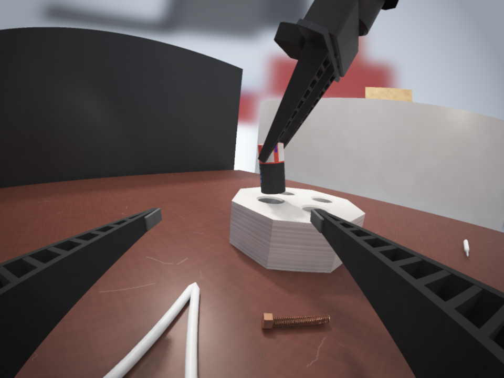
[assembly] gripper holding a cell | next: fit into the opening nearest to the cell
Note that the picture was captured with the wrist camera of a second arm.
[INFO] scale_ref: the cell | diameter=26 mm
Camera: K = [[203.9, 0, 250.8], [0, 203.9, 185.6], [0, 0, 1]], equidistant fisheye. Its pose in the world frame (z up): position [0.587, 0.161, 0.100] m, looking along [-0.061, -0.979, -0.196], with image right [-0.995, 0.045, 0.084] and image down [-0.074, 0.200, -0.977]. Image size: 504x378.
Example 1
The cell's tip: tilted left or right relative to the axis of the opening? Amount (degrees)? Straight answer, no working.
Right, 9 deg

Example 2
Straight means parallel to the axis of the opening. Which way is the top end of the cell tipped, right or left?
It's tipped left.
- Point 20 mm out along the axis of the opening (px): (272,181)

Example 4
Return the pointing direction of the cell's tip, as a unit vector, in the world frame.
[-0.16, -0.03, -0.99]

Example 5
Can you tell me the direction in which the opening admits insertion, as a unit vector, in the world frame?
[0.00, 0.00, -1.00]

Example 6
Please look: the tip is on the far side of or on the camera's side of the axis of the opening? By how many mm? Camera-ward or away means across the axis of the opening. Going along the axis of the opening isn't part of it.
Unclear from this view: probably between 5.0 mm to the camera's side and 13.0 mm to the far side. I'd look again from closer, or from another side.

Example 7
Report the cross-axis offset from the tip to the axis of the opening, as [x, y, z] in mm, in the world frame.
[2.3, 1.9, 0.0]
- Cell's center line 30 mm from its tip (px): (271,163)

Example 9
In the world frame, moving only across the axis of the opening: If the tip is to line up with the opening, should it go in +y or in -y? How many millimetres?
Unclear from this view: somewhere between 8.0 mm -y and 7.0 mm +y. I'd look again from closer, or from another side.
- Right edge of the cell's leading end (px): (285,190)
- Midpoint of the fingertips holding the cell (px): (268,158)
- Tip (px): (273,191)
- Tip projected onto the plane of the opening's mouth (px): (272,199)
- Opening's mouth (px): (270,199)
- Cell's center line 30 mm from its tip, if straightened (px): (276,163)

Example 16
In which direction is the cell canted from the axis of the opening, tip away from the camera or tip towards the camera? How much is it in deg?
Away, 3 deg
